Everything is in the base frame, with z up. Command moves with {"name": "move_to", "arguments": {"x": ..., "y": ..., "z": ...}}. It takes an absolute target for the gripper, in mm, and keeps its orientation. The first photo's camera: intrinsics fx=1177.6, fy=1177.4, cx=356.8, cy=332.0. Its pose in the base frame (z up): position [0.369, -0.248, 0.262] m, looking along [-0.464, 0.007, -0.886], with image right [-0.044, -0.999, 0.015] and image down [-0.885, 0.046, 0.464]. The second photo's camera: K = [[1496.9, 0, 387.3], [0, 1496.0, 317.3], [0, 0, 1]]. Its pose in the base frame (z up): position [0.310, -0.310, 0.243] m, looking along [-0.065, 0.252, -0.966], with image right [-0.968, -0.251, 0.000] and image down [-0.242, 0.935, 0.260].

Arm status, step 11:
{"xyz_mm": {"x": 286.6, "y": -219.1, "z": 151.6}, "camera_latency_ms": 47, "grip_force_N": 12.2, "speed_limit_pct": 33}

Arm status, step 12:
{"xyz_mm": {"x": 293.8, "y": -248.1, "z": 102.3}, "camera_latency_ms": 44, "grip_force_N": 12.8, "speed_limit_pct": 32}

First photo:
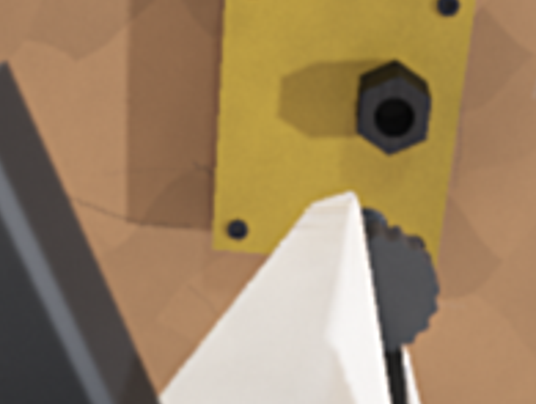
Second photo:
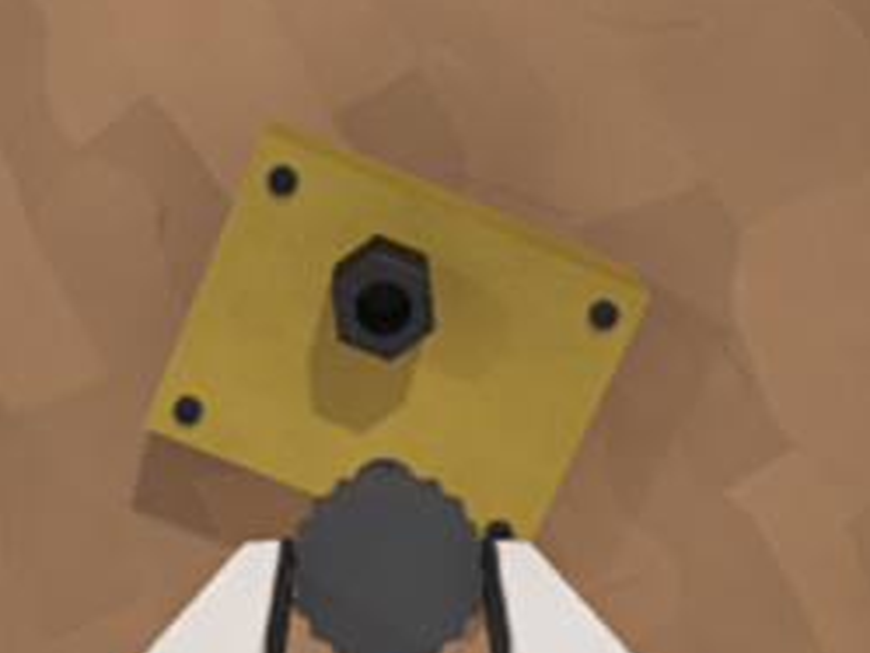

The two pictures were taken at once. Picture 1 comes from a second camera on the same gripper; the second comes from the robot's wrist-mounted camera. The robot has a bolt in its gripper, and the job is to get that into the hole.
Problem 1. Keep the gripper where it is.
{"name": "move_to", "arguments": {"x": 293.8, "y": -248.1, "z": 102.3}}
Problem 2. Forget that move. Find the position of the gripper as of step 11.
{"x": 286.6, "y": -219.1, "z": 151.6}
